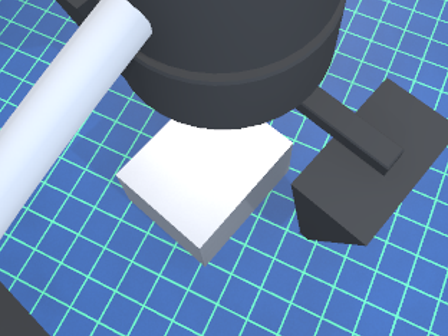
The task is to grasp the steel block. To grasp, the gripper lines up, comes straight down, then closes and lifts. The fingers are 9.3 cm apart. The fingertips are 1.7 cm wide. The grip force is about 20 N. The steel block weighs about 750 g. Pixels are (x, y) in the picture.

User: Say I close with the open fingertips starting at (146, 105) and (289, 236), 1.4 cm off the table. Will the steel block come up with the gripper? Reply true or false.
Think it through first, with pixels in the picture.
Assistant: Way in: clear.
The fingers overlap it by 1.8 cm from their tips.
Width at the pads: 4.9 cm
Once gripped, the pads press on it head-on.
Weight: about 750 g
Center of mass: (207, 172), 0.4 cm horizontally from the middle of where it's gripped
The pads can hold that.
Answer: true
